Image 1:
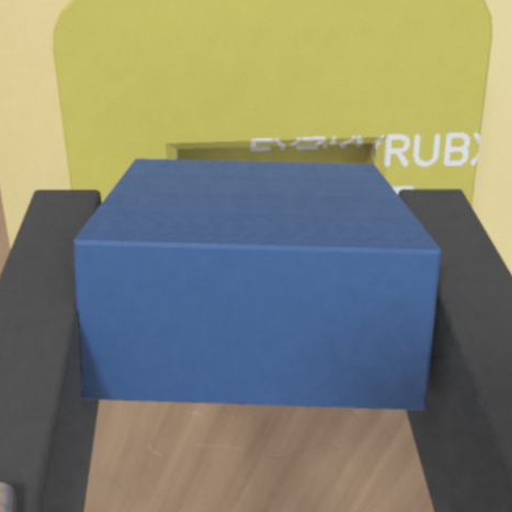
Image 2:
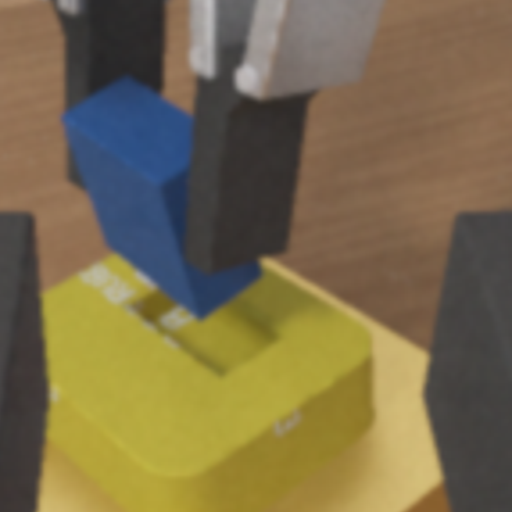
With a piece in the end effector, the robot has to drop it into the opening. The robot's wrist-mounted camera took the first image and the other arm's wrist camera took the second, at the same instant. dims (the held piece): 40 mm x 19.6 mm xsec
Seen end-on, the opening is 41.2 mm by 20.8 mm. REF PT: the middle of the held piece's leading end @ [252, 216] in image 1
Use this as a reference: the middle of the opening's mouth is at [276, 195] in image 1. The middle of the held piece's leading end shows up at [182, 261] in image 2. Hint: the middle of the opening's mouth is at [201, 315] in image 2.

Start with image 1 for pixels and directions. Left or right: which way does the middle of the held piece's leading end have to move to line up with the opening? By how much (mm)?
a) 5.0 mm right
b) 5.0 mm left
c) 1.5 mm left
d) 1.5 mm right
a

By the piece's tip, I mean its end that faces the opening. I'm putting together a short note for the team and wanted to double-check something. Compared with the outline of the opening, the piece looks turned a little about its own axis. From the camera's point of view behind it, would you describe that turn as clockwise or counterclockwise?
Clockwise

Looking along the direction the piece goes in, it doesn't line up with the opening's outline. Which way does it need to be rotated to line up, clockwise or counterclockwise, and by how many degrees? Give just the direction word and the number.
counterclockwise 3

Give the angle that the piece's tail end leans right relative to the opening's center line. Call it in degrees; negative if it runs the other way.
-1

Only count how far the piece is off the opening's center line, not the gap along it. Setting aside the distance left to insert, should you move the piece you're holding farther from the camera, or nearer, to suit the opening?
Farther

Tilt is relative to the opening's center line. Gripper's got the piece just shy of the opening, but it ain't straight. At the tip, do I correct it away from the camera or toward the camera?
Toward

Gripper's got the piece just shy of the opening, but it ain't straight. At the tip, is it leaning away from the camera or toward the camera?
Away
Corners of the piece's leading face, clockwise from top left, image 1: [138, 160], [371, 166], [363, 271], [140, 264]
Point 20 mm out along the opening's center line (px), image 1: [284, 240]
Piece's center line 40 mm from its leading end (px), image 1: [253, 318]
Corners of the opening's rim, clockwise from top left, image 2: [125, 300], [184, 267], [282, 331], [222, 370]
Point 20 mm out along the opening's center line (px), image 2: [193, 255]
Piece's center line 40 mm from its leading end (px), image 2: [144, 135]
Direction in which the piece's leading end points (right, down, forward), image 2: [0.20, 0.74, 0.64]
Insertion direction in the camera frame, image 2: [0.10, 0.83, 0.55]
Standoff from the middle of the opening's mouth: 25.0 mm
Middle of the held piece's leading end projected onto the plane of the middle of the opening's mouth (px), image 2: [194, 339]
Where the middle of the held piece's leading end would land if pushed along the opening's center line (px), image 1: [248, 163]
